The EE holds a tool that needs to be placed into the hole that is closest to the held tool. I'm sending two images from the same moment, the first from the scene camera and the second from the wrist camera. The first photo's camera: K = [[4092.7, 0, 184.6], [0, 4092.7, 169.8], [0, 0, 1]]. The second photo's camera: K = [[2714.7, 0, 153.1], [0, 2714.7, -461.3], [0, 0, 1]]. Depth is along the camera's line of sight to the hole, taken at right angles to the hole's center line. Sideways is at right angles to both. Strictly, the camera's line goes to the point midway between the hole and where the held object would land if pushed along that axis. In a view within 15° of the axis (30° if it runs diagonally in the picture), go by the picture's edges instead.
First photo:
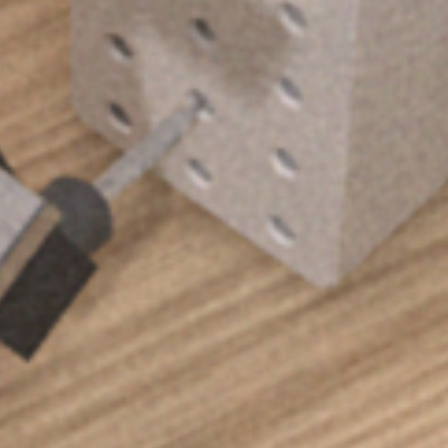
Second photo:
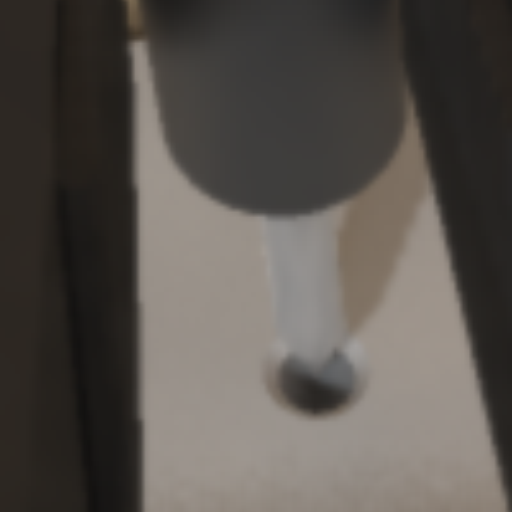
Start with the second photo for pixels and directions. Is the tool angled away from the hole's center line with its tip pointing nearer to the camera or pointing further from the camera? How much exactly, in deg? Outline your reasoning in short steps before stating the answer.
If it were straight, the tool would be seen about 30° from end-on
It's seen about 27° from end-on
Its rear end leans 30 - 27 = 3° nearer to the camera, so its tip points further from the camera
Answer: further, 3°

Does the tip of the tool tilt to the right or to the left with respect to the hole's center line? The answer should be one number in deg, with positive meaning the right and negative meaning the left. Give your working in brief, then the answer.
Tip at (316, 372)
30 mm back along its center line: (280, 85)
If it were straight, that would be at (300, 53)
The difference has a component of 21.1 px to the left
At about 20.25 px/mm, that's 21.1 / 20.25 = 1.0 mm
Its rear end leans asin(1.0 / 30) = 2° that way, so its tip points to the right
Answer: 2

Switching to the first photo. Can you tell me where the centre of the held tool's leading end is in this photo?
(199, 105)

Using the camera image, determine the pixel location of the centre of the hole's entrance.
(200, 105)

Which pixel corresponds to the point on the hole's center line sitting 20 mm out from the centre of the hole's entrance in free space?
(113, 181)

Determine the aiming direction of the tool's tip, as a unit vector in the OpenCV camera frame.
[0.63, -0.56, 0.54]

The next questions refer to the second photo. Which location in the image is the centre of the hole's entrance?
(316, 370)

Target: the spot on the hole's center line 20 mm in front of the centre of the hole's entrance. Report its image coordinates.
(306, 167)

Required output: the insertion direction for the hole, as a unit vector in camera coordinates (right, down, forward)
[0.07, 0.74, 0.67]

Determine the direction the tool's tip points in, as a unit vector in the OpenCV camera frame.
[0.10, 0.69, 0.72]

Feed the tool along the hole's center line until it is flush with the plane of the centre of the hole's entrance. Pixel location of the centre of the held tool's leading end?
(316, 374)

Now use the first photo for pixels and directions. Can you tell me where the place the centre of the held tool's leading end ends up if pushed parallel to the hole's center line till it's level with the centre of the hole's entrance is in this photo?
(200, 104)
